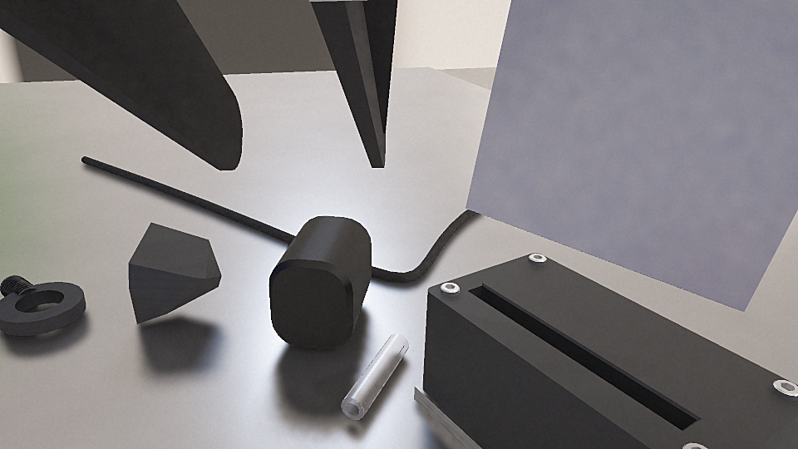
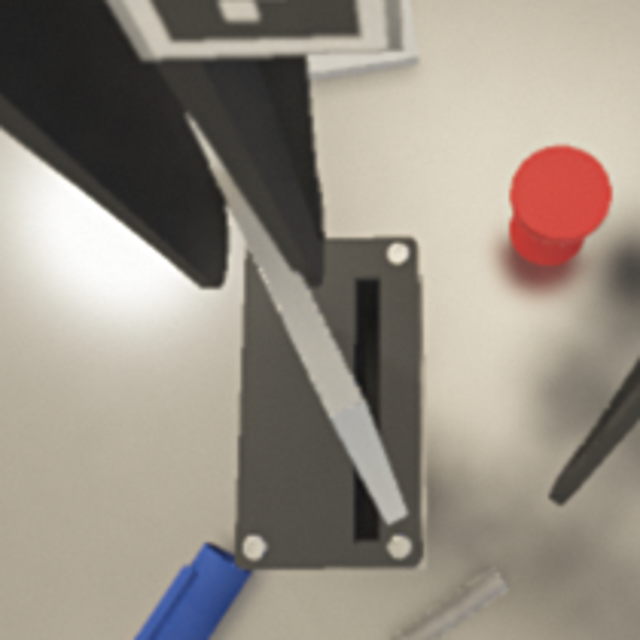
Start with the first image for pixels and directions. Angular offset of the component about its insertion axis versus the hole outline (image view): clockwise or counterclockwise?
counterclockwise
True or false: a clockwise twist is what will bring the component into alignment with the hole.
True
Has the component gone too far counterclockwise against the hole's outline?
Yes
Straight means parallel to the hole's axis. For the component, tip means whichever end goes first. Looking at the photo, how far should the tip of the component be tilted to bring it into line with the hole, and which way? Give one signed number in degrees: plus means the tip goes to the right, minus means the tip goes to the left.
8°
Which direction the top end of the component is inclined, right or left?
It is inclined to the right.
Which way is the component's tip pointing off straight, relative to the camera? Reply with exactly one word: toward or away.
away
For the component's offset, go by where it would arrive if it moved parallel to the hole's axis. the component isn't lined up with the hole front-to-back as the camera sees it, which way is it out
back, away from the camera
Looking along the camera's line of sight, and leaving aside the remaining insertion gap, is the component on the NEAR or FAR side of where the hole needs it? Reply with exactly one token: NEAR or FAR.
FAR
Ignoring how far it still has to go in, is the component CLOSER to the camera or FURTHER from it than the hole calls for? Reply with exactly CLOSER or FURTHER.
FURTHER
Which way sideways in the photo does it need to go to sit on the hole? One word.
left
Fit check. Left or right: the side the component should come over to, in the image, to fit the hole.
Left
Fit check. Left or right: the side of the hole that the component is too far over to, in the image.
Right
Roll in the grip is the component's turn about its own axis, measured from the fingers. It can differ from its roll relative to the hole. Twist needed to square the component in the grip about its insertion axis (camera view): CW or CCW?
CW
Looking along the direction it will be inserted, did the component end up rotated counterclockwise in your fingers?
Yes
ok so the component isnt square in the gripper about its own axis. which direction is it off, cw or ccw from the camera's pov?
ccw
